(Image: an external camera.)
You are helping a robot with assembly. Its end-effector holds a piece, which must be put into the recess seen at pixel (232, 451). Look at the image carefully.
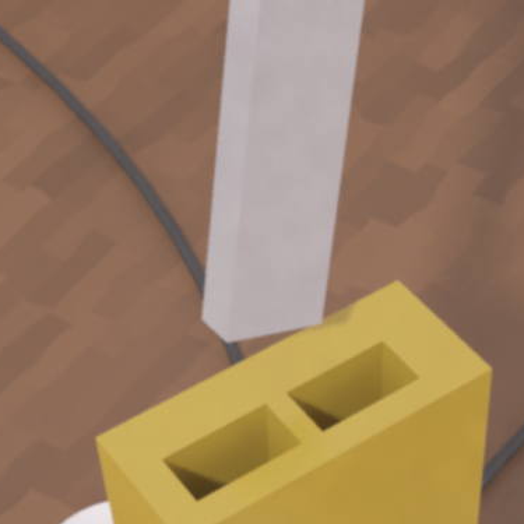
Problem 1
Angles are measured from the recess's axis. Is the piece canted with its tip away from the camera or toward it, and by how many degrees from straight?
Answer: Tip toward the camera, 17°
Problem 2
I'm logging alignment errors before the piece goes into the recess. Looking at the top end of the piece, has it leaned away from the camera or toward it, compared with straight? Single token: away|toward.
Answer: away
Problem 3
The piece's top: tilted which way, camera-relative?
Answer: Away from the camera.
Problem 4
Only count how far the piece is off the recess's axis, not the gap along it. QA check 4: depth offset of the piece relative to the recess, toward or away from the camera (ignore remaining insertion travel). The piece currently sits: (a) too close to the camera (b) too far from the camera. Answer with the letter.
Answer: b
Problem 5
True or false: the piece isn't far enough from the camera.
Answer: False
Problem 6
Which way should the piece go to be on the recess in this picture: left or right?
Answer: left
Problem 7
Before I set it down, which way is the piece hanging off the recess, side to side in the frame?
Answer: Right
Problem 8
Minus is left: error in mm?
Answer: 7 mm
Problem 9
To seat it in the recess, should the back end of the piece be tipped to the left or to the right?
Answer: left
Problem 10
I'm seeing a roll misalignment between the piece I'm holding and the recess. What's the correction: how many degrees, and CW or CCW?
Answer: 4° CCW
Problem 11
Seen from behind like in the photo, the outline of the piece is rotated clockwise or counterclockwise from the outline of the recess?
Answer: clockwise
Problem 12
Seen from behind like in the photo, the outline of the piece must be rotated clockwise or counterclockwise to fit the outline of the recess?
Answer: counterclockwise
